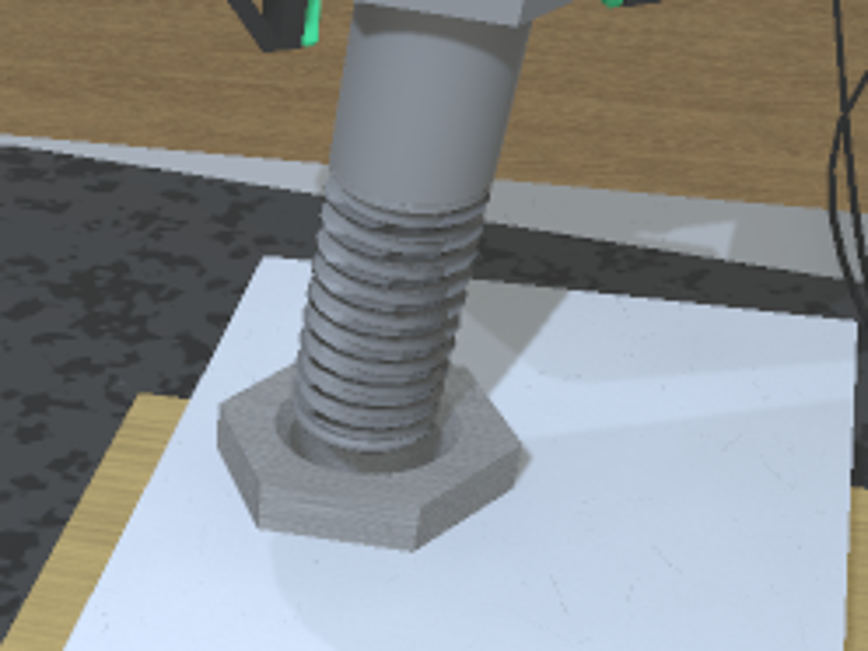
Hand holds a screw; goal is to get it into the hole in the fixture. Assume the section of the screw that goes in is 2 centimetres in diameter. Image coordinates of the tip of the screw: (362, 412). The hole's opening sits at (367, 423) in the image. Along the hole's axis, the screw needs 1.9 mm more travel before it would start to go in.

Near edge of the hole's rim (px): (362, 465)
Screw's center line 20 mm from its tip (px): (391, 267)
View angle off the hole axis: 60°
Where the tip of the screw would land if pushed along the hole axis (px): (360, 425)
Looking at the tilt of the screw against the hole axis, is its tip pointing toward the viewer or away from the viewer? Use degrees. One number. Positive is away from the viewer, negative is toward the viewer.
3
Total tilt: 5°
